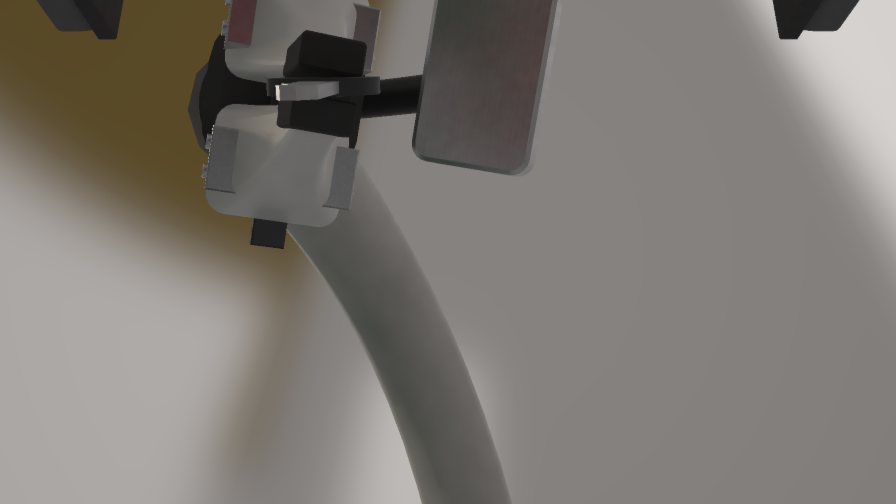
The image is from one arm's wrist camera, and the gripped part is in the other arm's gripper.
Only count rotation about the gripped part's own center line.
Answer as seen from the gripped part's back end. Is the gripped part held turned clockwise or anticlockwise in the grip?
clockwise
